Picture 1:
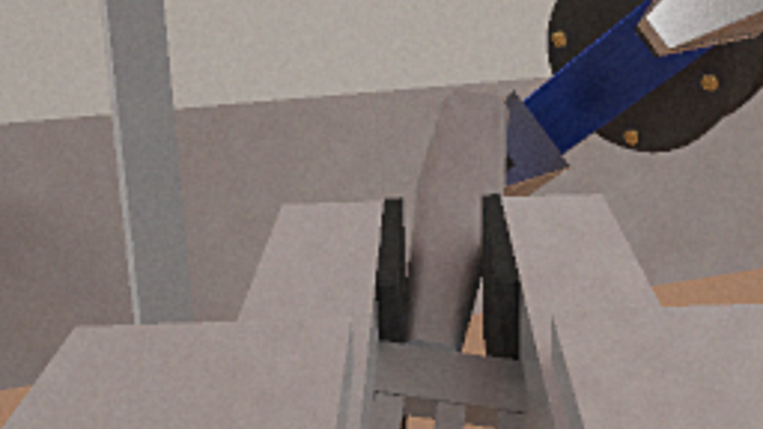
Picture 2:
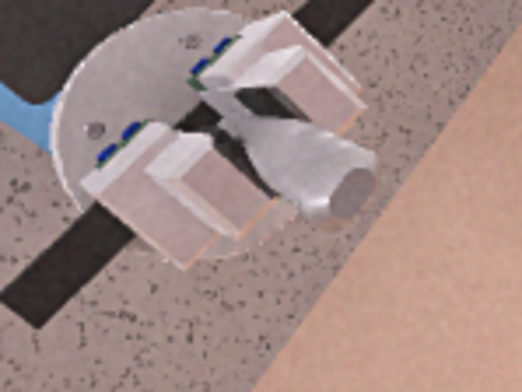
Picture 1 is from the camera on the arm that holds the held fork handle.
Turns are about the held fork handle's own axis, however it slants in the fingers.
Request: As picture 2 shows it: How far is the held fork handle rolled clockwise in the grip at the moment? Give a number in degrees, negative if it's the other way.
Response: -9

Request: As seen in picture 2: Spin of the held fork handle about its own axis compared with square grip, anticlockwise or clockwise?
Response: Anticlockwise
